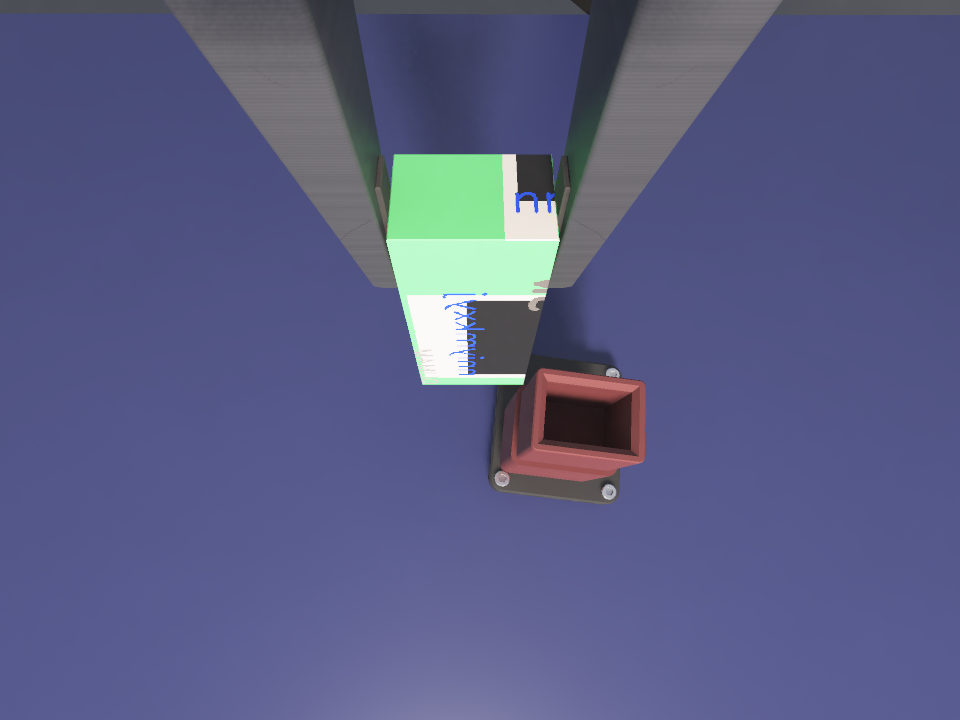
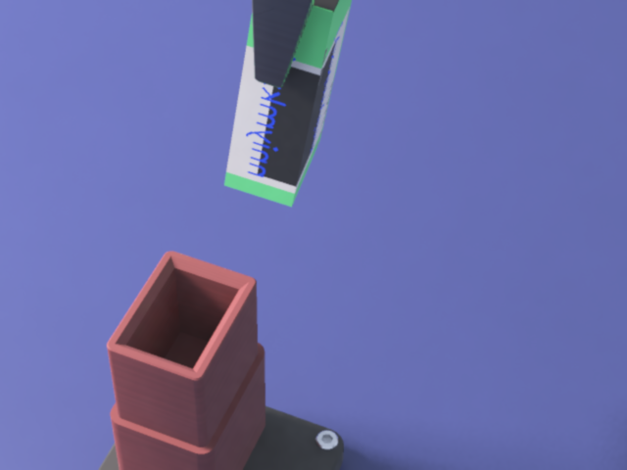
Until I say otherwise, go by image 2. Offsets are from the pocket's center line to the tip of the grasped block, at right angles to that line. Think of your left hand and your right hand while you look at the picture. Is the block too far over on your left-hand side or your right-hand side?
It's too far over on the right-hand side.
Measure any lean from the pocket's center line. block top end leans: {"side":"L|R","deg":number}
{"side":"R","deg":8.2}
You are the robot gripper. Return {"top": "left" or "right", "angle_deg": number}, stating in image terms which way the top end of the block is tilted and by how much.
{"top": "right", "angle_deg": 8.2}
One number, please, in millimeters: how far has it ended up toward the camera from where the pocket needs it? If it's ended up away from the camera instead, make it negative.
-33.1 mm
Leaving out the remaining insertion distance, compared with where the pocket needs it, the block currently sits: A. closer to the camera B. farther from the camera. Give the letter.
B
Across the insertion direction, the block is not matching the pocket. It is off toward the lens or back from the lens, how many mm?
Back from the lens, 33.1 mm.
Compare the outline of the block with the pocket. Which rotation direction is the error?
Counterclockwise
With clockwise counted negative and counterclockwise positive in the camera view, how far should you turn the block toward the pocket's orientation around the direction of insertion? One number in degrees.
-6.3°
